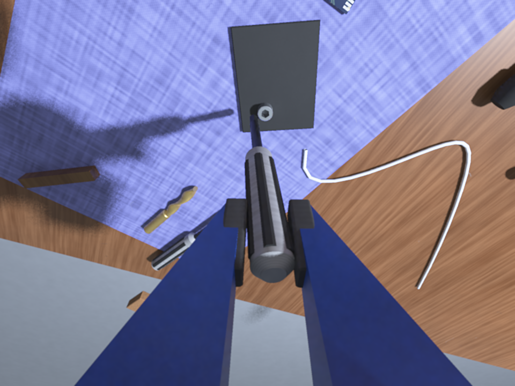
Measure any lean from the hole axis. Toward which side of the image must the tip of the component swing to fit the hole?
Right

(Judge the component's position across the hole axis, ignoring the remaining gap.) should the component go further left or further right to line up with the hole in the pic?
further right

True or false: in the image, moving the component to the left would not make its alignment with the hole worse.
False

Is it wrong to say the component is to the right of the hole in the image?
Yes
